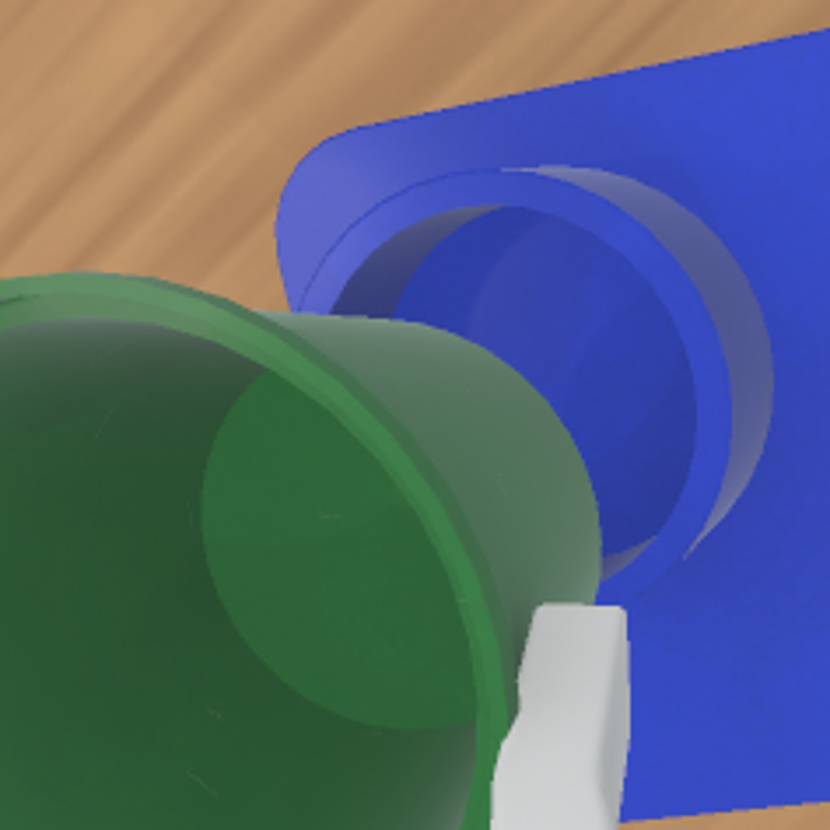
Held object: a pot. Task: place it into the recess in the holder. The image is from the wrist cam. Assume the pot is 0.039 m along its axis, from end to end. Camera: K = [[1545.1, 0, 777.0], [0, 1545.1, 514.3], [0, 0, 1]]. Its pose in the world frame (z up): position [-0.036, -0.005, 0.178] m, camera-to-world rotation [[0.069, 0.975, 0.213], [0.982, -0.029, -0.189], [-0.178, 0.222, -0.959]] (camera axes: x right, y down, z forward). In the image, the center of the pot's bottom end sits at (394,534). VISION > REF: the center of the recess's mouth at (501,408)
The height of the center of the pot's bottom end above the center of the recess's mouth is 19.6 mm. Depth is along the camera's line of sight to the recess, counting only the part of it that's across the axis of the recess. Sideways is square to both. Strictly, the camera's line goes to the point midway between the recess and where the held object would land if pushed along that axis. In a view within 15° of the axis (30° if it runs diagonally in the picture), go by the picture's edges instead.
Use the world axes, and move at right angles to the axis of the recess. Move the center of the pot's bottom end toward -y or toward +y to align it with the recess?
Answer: +y
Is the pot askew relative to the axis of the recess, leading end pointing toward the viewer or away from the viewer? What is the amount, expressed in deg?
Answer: 0°
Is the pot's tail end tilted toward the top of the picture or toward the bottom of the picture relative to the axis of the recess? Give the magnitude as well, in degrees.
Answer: 0°
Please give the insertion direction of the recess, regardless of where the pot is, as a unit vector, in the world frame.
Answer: [0.00, 0.00, -1.00]
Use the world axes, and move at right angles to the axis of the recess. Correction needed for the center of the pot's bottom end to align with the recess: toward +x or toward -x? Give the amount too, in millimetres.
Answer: -x, 7.0 mm
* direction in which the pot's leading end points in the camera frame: [0.18, -0.22, 0.96]
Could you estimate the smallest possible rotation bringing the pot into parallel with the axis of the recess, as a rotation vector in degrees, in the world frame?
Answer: [0, 0, 0]
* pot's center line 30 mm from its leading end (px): (194,646)
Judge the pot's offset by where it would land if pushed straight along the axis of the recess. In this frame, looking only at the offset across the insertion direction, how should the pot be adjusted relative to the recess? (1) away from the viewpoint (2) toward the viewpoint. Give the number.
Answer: 2
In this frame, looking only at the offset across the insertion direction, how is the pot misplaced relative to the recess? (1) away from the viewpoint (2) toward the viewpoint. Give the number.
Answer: 1
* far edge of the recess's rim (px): (341,491)
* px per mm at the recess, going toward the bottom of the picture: 11.0
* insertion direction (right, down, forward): [0.18, -0.22, 0.96]
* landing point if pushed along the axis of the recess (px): (481,485)
